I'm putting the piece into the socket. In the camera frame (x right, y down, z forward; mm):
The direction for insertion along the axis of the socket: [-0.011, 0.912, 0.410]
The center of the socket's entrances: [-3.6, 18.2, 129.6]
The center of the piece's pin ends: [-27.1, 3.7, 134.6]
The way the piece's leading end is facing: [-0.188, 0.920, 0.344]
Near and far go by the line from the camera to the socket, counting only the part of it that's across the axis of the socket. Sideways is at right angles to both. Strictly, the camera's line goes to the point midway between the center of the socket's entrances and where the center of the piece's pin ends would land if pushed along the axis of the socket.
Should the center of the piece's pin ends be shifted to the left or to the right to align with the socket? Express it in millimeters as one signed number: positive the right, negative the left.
22.2
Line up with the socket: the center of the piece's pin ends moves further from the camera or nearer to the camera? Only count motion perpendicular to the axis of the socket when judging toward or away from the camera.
Nearer
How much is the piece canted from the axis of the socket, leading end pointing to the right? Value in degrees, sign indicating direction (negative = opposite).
-10.6
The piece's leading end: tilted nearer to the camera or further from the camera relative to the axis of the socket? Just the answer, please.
Nearer
